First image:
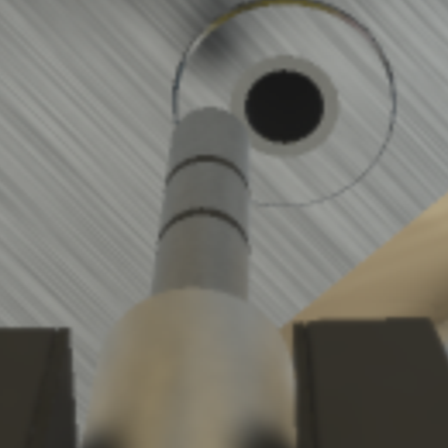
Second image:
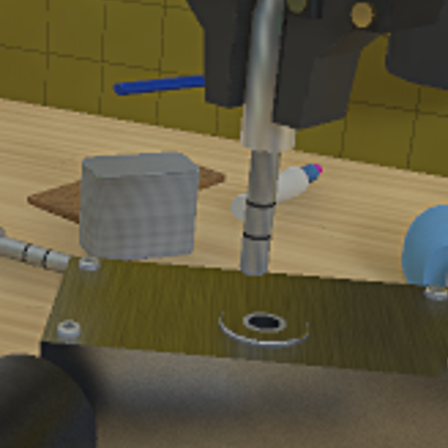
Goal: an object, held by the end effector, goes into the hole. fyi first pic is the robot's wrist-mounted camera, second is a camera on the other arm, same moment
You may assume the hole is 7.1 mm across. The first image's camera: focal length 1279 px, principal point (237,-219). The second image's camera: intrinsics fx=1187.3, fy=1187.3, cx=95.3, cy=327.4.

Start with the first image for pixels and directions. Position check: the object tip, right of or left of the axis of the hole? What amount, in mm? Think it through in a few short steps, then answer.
Tip at (210,138), hole at (284,106)
Gap along the axis ≈ 9.6 mm
Pushed straight in, it lands at (213,88)
Its miss has a component of 70.7 px left
Scale that way ≈ 11.26 px/mm
Offset = 70.7 / 11.26 = 6.3 mm
So: left, 6.3 mm
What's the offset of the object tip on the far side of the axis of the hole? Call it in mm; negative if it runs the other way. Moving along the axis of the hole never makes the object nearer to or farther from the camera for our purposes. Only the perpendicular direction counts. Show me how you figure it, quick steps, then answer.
The first image: tip at (210,138), hole at (284,106)
The second image: tip at (253,272), hole at (264,322)
Let g be the gap along the axis, d the offset away from the first image's camera, and s the offset to the right in the first image
s ≈ -6.3 mm
In the first image it looks 2.2 mm out along the axis: 0.43 g + 0.9 d + 0.06 s = 2.2
In the second image it looks 10.9 mm out along the axis: 0.9 g - 0.33 d - 0.27 s = 10.9
Solving: g = 9.6 mm, d = -1.7 mm
So: -1.7
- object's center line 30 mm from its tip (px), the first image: (194,377)
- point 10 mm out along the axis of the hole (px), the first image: (287,161)
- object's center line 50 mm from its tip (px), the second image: (277,50)
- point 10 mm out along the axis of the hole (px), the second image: (268,281)
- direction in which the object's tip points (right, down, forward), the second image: [-0.04, 0.90, 0.44]
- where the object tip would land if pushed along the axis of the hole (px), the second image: (248,310)
